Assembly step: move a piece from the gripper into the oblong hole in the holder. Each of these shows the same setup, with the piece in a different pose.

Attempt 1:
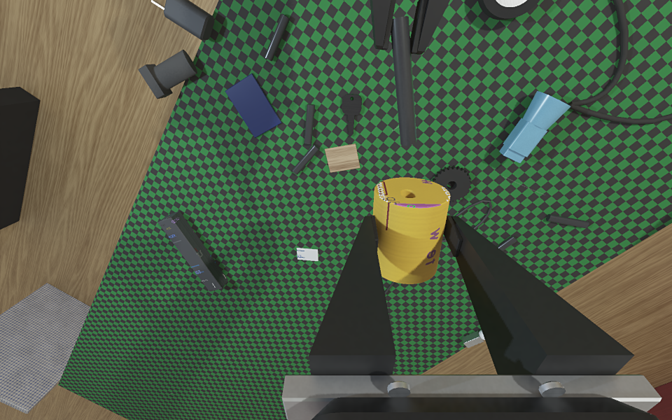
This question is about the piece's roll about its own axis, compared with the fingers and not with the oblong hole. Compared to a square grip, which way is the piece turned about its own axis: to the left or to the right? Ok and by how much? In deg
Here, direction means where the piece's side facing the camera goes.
left, 17 degrees

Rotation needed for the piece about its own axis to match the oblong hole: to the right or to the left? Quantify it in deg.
right, 17 degrees

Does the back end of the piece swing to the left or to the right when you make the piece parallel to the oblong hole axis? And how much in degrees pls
right, 10 degrees

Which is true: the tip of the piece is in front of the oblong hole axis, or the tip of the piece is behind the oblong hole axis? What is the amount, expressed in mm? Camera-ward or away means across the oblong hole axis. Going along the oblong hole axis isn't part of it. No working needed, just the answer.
behind, 5.5 mm

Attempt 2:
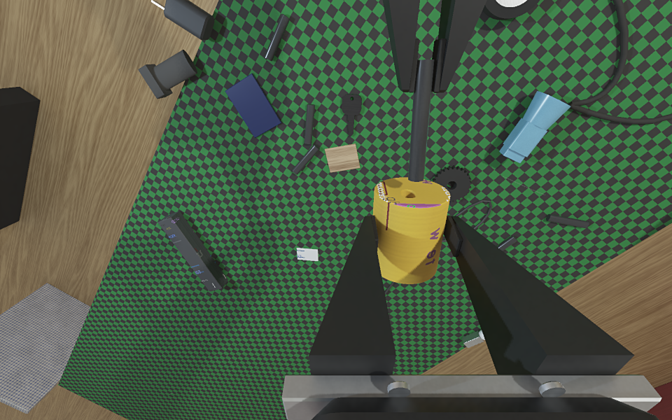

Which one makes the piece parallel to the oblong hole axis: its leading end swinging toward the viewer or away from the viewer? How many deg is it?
away, 1 degree

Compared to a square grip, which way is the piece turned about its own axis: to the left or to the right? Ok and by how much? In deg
left, 17 degrees

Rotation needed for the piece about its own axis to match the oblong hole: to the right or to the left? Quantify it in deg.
right, 17 degrees

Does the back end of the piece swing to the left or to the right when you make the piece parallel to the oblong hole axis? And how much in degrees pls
right, 2 degrees

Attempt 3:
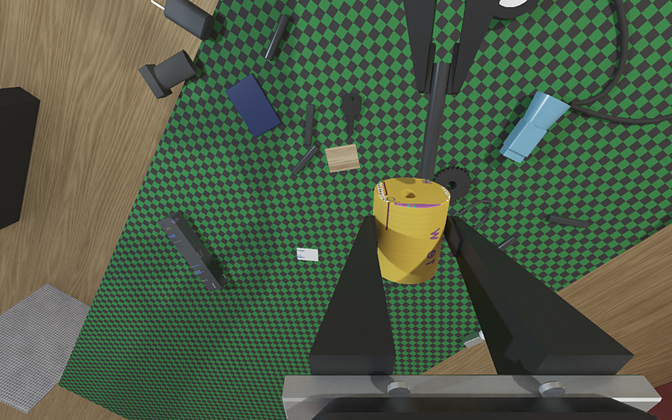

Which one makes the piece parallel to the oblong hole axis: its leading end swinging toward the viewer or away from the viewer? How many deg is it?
0 degrees

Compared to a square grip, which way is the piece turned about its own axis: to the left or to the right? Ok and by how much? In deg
right, 4 degrees

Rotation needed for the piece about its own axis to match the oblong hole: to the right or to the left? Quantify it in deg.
right, 13 degrees

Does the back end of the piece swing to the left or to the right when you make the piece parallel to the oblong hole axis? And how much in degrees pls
0 degrees

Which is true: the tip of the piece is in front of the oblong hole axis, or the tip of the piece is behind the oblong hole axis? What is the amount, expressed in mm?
behind, 8.0 mm
